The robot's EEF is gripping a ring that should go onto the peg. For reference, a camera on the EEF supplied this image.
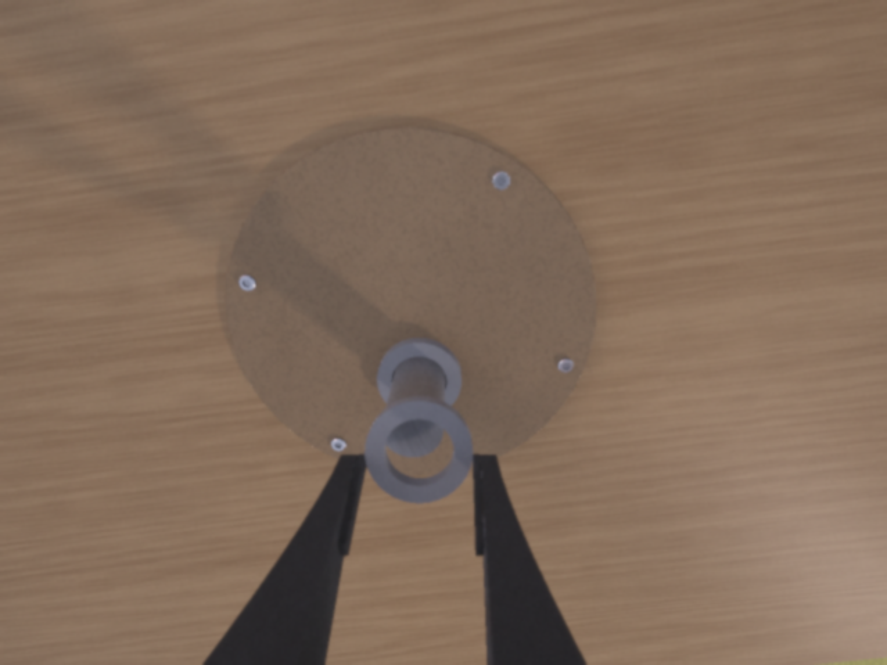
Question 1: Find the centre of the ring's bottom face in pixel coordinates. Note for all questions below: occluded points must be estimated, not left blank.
(420, 446)
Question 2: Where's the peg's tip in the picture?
(412, 431)
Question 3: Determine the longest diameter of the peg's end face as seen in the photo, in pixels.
62
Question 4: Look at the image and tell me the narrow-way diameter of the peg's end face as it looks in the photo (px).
53
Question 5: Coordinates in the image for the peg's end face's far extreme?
(408, 457)
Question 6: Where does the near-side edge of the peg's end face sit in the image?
(415, 404)
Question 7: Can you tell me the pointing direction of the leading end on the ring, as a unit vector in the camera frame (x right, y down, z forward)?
[-0.01, -0.15, 0.99]
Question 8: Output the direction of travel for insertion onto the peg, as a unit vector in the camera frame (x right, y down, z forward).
[-0.01, -0.36, 0.93]
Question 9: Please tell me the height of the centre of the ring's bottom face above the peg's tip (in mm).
5.7
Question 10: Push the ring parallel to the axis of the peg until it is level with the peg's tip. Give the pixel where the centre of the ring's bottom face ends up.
(421, 434)
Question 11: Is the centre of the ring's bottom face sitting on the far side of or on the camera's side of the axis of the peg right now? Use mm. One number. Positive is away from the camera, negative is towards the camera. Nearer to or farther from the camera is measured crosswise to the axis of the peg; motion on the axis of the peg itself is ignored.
0.9
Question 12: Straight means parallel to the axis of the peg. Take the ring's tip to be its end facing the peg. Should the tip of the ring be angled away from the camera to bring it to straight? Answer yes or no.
no
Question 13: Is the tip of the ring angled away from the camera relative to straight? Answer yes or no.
yes
